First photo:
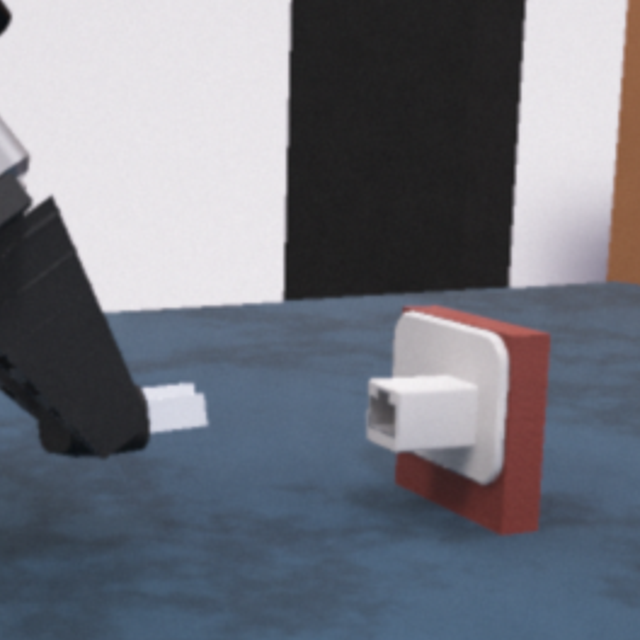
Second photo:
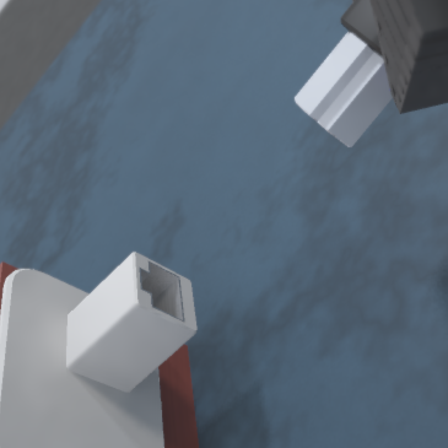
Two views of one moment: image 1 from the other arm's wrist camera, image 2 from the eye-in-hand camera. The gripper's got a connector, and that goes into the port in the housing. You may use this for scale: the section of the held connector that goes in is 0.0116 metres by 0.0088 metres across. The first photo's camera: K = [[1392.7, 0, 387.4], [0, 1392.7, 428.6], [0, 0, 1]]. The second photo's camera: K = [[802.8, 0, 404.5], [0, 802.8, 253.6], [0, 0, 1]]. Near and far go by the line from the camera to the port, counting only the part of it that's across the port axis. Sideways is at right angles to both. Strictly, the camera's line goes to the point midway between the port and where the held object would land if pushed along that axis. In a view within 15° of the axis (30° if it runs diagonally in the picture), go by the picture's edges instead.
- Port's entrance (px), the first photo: (382, 416)
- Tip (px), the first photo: (190, 410)
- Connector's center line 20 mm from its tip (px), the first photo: (107, 420)
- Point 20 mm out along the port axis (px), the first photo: (302, 421)
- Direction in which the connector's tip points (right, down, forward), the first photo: [0.73, -0.11, 0.67]
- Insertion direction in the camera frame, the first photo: [0.88, -0.06, 0.48]
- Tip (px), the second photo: (321, 123)
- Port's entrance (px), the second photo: (166, 291)
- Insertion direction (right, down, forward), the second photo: [-0.74, 0.61, 0.29]
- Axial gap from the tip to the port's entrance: 45.8 mm
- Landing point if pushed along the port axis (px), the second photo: (149, 284)
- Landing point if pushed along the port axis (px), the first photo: (381, 398)

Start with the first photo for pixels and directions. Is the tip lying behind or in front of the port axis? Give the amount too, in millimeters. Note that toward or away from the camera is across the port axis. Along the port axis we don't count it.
0.3 mm in front

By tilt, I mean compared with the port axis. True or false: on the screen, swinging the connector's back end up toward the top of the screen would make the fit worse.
False

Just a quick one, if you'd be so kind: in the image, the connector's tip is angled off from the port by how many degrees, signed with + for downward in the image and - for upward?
-3°

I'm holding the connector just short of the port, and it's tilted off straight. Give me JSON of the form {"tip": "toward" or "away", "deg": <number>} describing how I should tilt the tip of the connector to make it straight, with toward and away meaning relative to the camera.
{"tip": "toward", "deg": 14}

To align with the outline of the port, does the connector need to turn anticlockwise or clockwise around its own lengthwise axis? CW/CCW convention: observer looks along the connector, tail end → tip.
Clockwise

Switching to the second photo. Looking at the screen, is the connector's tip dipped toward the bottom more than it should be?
Yes

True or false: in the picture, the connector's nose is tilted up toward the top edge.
False
